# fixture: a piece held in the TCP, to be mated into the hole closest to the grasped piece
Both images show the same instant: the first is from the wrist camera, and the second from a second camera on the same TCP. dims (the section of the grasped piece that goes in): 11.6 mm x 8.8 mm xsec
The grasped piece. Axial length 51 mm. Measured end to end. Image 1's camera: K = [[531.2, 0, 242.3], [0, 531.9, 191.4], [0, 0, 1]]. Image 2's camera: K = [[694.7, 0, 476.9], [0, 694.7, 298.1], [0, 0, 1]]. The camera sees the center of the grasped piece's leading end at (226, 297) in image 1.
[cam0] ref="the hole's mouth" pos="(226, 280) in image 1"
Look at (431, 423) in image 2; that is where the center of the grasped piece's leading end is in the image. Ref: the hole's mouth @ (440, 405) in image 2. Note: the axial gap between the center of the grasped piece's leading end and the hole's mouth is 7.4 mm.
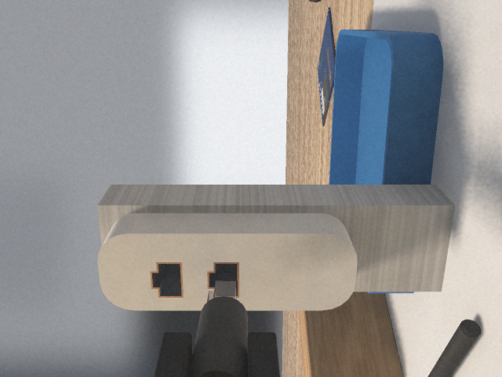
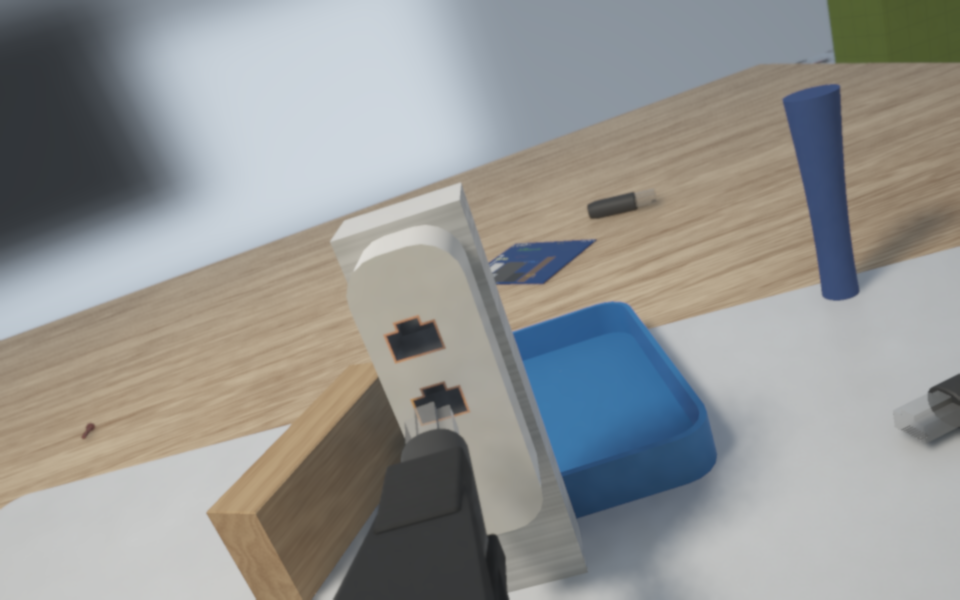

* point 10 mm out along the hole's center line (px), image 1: (225, 296)
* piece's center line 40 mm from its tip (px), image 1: (219, 367)
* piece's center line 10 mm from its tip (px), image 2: (434, 444)
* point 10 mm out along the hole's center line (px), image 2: (438, 426)
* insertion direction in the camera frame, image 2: [0.00, -0.37, 0.93]
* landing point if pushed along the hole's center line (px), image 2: (433, 407)
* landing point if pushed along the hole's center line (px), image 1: (226, 285)
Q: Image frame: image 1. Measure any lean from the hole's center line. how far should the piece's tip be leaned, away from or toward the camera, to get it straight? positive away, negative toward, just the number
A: -8°
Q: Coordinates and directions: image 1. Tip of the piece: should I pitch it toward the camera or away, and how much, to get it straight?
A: Toward, 8°
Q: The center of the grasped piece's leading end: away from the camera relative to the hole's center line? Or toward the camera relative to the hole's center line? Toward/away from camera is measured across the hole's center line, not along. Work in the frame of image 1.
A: away
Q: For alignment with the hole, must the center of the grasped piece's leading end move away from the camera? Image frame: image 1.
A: no
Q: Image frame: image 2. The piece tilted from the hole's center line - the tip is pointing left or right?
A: left
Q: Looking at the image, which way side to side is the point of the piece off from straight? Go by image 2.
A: Left
